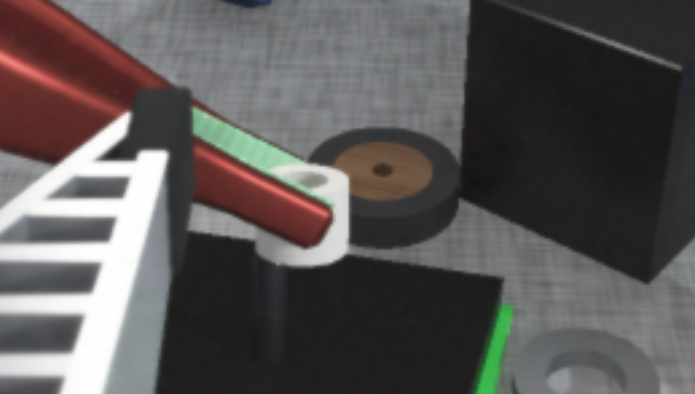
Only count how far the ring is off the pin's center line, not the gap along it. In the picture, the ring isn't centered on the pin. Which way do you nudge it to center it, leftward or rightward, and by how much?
Leftward, 6 mm
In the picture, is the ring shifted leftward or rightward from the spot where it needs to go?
It's shifted rightward.
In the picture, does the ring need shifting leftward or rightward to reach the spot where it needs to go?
It needs shifting leftward.
